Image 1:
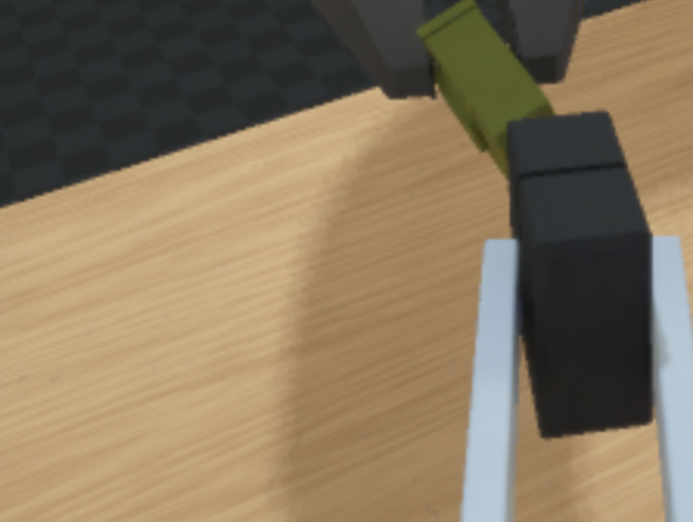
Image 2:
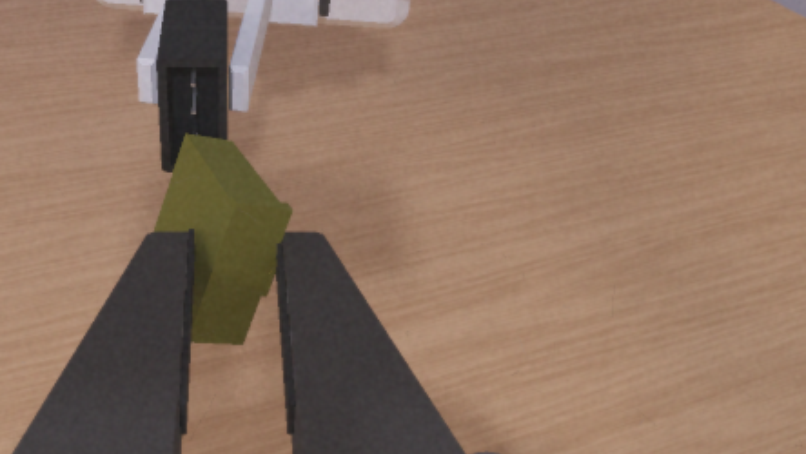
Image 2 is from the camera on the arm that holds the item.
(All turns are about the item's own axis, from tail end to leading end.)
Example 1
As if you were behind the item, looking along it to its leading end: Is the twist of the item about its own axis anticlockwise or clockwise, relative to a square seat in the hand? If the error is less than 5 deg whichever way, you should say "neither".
clockwise
